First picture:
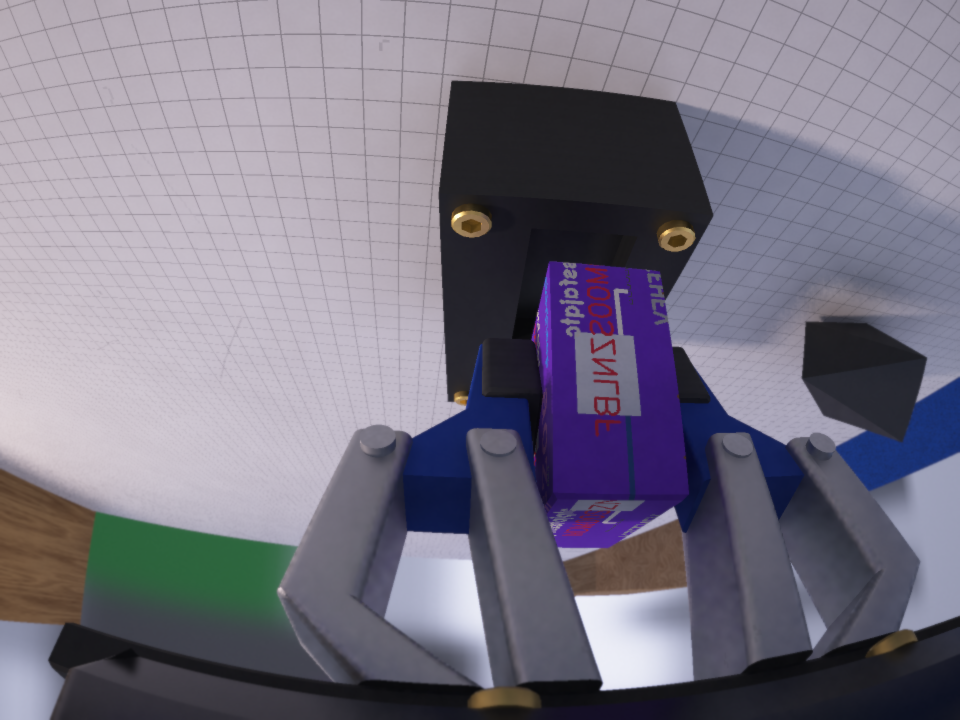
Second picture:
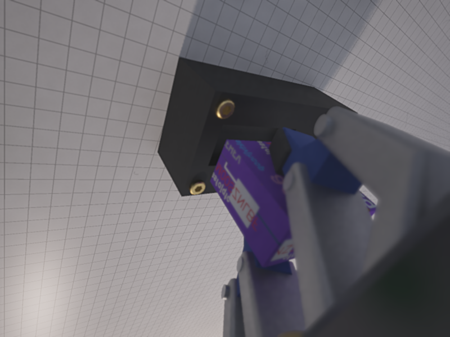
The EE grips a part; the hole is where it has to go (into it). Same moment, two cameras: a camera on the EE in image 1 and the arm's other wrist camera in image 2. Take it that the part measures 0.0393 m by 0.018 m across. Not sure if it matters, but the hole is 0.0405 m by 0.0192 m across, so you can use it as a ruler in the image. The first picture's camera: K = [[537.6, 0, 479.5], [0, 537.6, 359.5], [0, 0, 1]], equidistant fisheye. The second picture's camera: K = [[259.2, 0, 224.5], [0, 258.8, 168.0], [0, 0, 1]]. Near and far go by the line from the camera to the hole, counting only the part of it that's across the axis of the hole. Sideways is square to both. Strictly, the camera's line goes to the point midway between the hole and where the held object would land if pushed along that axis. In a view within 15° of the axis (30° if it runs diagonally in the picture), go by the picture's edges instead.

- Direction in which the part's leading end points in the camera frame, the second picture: [-0.44, -0.63, 0.65]
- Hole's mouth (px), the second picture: (254, 146)
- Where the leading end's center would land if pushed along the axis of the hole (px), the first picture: (577, 278)
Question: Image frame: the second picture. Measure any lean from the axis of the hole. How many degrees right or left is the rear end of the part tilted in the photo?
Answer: 2° left.
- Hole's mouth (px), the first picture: (566, 295)
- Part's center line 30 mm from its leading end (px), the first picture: (587, 486)
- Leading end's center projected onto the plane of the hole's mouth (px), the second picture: (244, 144)
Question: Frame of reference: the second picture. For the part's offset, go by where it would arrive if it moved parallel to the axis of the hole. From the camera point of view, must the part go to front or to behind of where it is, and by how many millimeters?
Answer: To behind, 5.7 mm
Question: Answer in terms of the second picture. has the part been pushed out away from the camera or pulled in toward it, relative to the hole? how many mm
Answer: pulled in toward the camera, 5.7 mm
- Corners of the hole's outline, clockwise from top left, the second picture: (223, 124), (296, 129), (278, 163), (208, 166)
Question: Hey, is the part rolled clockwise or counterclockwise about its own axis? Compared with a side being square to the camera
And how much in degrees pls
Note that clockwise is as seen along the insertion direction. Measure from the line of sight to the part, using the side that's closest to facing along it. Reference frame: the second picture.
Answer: Counterclockwise, 35°
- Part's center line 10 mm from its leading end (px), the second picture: (274, 176)
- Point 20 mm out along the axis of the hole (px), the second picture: (283, 175)
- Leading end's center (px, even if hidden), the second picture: (260, 160)
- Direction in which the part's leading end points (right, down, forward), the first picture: [0.05, -0.87, 0.48]
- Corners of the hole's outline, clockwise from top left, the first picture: (531, 228), (637, 236), (590, 343), (511, 340)
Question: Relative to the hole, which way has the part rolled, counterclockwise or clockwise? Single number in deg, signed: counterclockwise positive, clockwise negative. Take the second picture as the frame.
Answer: 0
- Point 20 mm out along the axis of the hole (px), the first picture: (571, 383)
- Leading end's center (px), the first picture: (581, 329)
